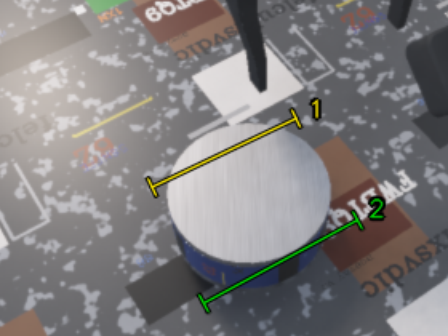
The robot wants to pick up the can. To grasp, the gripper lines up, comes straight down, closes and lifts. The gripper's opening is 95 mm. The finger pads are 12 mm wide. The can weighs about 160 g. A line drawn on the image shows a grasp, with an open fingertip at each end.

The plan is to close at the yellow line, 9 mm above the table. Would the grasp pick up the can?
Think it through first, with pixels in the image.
Open fingertips: (152, 187) and (296, 118)
Way in: clear.
The fingers overlap it by 26 mm from their tips.
They only catch its edge, so the first finger pushes it aside.
Answer: No
